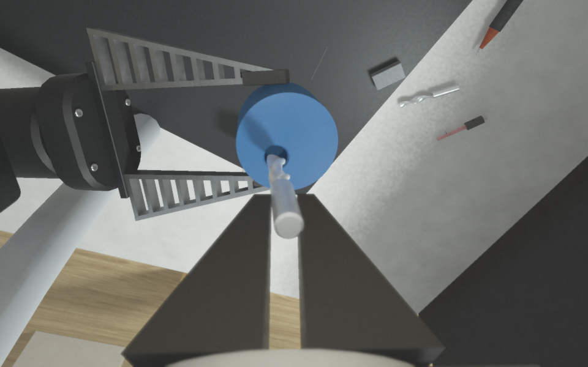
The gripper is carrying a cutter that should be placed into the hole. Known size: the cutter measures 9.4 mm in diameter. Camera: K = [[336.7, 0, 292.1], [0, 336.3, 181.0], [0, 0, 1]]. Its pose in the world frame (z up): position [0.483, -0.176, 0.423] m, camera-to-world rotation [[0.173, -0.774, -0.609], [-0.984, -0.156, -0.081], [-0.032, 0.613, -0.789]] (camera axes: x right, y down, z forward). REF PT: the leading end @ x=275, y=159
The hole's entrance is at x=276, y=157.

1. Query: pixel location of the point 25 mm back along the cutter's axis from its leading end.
x=279, y=175
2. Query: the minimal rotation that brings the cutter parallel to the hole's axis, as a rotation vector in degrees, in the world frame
[1, -4, -1]
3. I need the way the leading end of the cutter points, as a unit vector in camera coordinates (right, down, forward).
[-0.10, -0.35, 0.93]
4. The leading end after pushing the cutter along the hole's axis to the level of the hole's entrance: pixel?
x=275, y=157
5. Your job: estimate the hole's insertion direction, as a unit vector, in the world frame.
[-0.25, 0.11, -0.96]
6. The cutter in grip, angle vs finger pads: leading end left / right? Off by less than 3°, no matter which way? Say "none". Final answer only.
Left
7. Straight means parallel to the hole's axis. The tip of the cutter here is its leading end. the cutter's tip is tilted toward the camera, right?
no
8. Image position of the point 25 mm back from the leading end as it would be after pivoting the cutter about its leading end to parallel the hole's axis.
x=280, y=179
